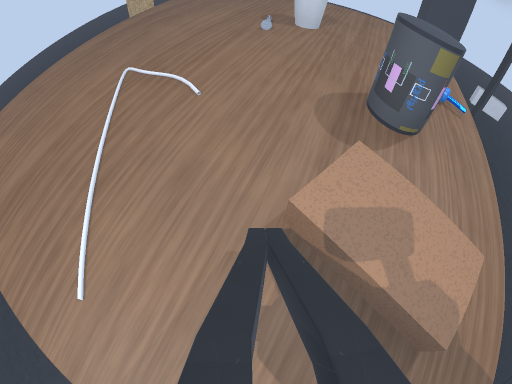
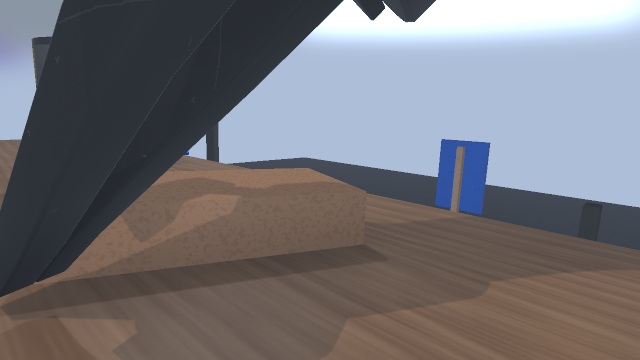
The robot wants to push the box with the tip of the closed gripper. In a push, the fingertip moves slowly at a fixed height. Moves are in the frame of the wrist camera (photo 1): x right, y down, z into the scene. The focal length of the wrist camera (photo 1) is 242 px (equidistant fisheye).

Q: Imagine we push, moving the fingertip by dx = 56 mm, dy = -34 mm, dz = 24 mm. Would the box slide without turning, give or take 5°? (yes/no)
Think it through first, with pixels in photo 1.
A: The push goes from [265, 237] to [342, 180].
In photo 1, it goes mostly right.
The center of mass is at [396, 242].
The push's line passes above the center of mass.
Pushing right, above the center of mass, turns it clockwise.
Answer: no

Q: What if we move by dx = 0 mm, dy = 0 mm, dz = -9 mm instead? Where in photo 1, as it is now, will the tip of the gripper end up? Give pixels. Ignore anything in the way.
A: [265, 240]

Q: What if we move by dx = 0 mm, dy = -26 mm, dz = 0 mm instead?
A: [265, 192]

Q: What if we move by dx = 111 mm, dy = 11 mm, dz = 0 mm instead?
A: [421, 246]
